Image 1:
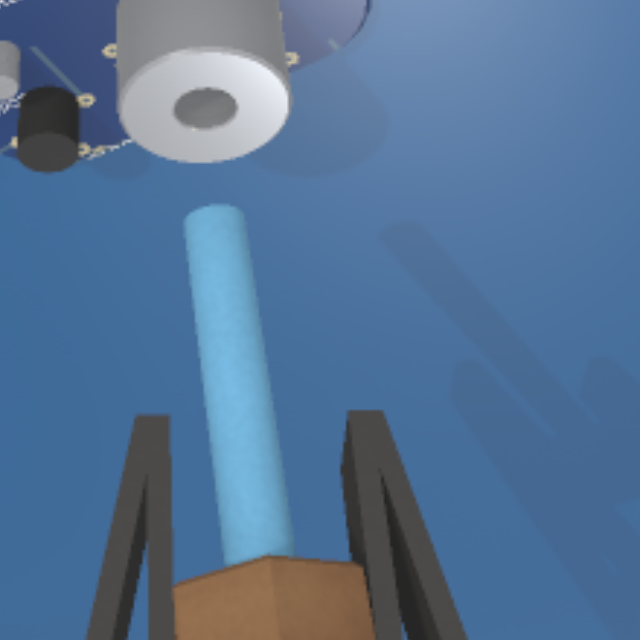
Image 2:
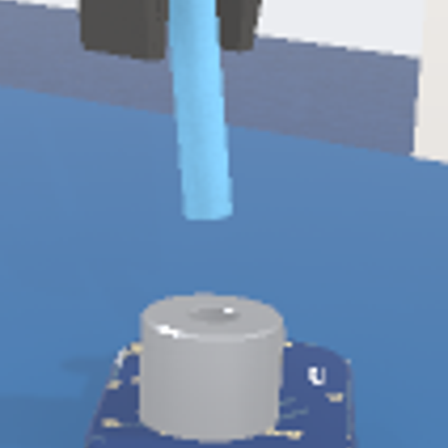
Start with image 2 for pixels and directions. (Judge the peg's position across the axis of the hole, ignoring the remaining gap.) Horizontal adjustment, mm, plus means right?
1.1 mm

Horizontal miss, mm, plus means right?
-1.1 mm

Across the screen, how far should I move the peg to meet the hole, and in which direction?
1.1 mm to the right

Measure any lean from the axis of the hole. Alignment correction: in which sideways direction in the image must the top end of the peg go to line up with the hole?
Right

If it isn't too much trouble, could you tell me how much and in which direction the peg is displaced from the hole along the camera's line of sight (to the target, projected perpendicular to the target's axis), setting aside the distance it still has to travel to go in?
0.7 mm away from the camera

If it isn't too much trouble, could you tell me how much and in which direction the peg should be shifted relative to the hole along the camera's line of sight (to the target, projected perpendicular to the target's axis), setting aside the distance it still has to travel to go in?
0.7 mm toward the camera
